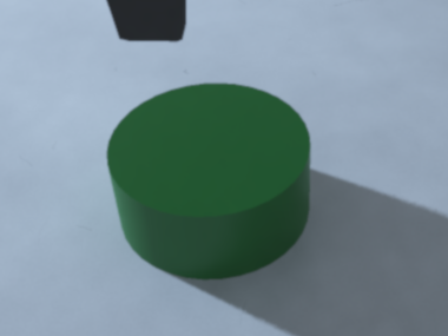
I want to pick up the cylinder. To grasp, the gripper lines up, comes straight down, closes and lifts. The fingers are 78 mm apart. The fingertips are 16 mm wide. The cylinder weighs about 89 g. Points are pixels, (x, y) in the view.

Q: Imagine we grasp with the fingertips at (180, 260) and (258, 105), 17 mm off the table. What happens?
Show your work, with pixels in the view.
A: Way in: clear.
The fingers overlap it by 12 mm from their tips.
Width at the pads: 65 mm
Once gripped, the pads press on it head-on.
Weight: about 89 g
Center of mass: (211, 176), 4 mm horizontally from the middle of where it's gripped
The pads can hold that.
Answer: It's held firmly, and lifts cleanly.
